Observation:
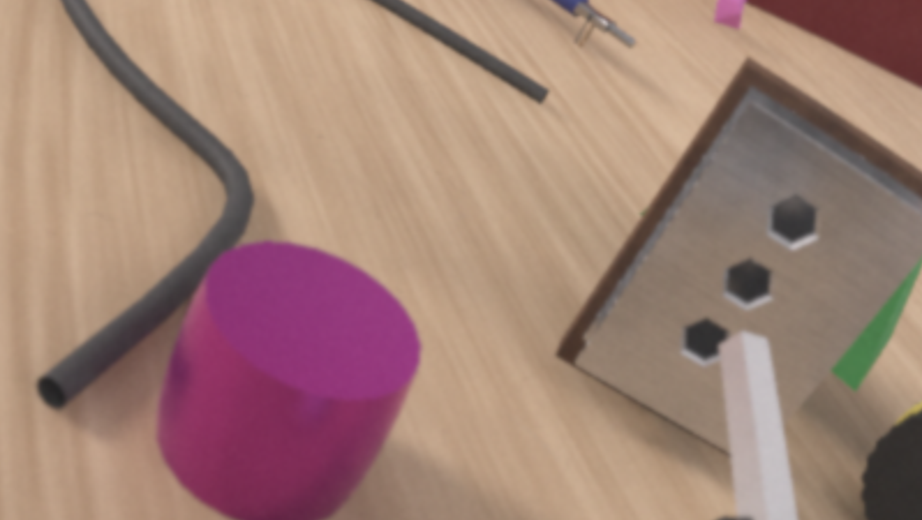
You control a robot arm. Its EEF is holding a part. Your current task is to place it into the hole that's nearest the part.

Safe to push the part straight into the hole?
Not yet. Swing the part's rear end 7° to the left and 8° toward the viewer, pivoting on its tip. Twist it 10° clockwise, as seen from its rear end. Shift the part 3.3 mm away from the viewer. Then guide it straight in.
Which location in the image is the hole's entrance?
[748, 284]
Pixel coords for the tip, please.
[744, 351]
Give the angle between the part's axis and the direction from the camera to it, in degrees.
38°
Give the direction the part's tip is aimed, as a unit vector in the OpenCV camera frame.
[0.04, -0.59, 0.80]
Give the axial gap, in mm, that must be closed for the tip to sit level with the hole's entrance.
27.8 mm
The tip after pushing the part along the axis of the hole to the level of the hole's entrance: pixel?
[748, 265]
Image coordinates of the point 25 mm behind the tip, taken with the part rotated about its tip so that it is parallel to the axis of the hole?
[738, 457]
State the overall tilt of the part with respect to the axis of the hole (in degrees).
11°
